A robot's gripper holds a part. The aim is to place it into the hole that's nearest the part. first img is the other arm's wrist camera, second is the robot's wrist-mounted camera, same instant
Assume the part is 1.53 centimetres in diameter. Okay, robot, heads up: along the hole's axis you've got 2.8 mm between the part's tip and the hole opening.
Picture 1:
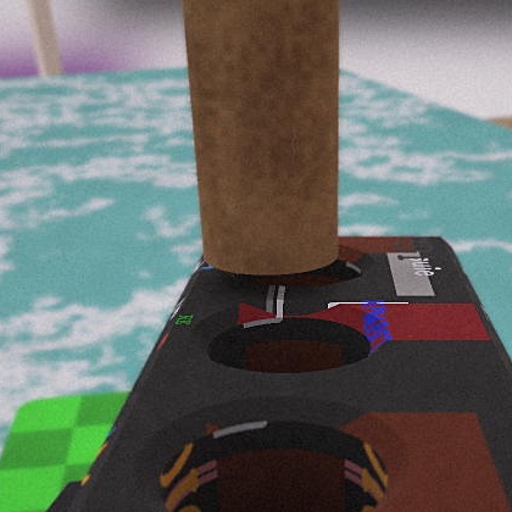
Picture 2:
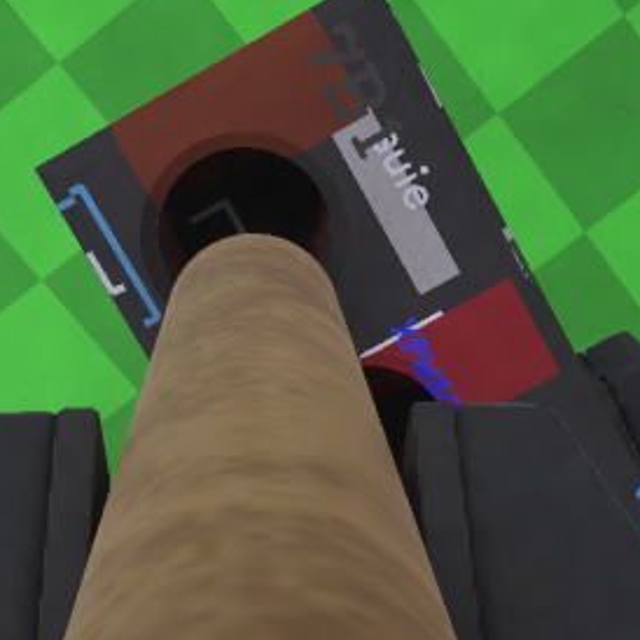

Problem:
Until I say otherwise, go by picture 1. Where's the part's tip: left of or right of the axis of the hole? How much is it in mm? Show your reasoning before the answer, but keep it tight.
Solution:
Tip at (271, 254), hole at (297, 262)
Gap along the axis ≈ 2.8 mm
Pushed straight in, it lands at (272, 278)
Its miss has a component of 26.3 px left
Scale that way ≈ 8.37 px/mm
Offset = 26.3 / 8.37 = 3.1 mm
Answer: Left, 3.1 mm
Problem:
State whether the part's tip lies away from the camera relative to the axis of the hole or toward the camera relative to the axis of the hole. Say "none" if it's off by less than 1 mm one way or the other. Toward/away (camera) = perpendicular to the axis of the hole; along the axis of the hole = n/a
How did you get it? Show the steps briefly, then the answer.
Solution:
Tip at (271, 254), hole at (297, 262)
Gap along the axis ≈ 2.8 mm
Pushed straight in, it lands at (272, 278)
Its miss has a component of 15.6 px toward the camera
Scale that way ≈ 2.51 px/mm
Offset = 15.6 / 2.51 = 6.2 mm
Answer: Toward
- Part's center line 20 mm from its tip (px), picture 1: (263, 57)
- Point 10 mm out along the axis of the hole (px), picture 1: (296, 177)
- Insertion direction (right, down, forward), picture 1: [0.00, 0.87, 0.50]
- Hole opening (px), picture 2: (244, 237)
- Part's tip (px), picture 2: (253, 318)
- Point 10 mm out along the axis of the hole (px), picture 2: (244, 253)
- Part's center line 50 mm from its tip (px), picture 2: (256, 490)
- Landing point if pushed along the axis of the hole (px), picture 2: (253, 312)
